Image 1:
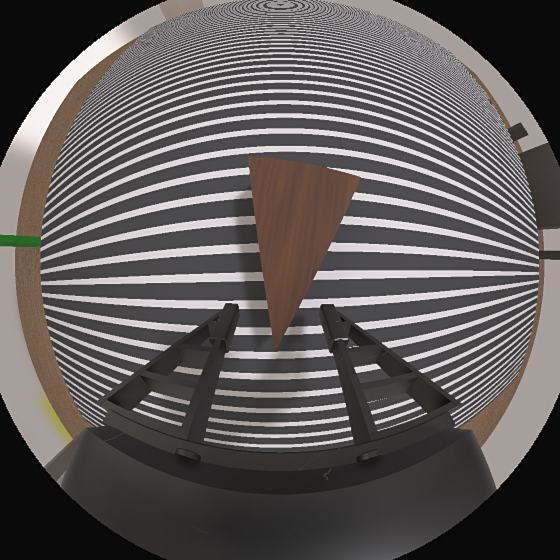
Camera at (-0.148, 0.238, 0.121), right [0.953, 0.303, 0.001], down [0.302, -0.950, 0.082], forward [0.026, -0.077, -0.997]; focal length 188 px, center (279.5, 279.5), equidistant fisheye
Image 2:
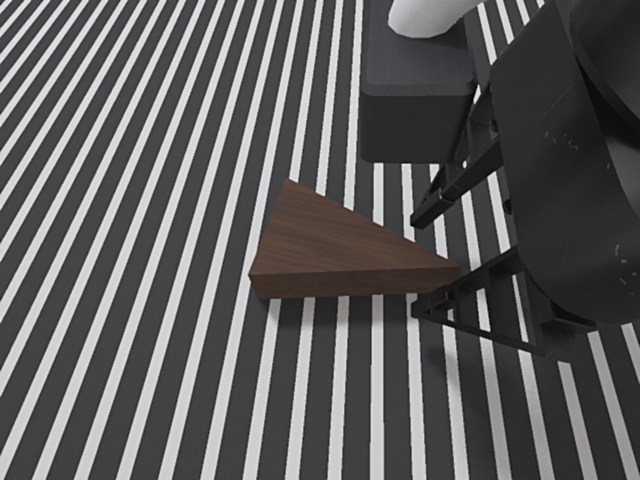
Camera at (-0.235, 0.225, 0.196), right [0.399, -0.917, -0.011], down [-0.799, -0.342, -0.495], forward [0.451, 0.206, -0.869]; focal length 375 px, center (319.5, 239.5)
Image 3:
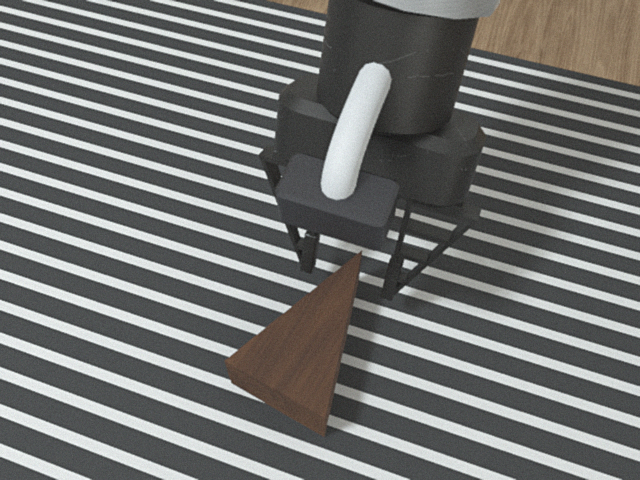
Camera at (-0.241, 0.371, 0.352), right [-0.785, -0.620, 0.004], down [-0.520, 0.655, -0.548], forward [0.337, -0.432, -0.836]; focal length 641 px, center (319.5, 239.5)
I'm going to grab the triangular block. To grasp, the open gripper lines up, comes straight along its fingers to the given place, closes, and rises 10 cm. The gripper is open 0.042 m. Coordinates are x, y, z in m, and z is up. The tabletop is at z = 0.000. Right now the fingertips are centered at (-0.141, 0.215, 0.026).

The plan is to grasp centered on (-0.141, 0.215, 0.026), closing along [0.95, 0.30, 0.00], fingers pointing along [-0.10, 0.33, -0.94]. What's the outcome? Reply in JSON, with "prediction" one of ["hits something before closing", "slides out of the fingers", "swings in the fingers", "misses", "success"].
{"prediction": "success"}
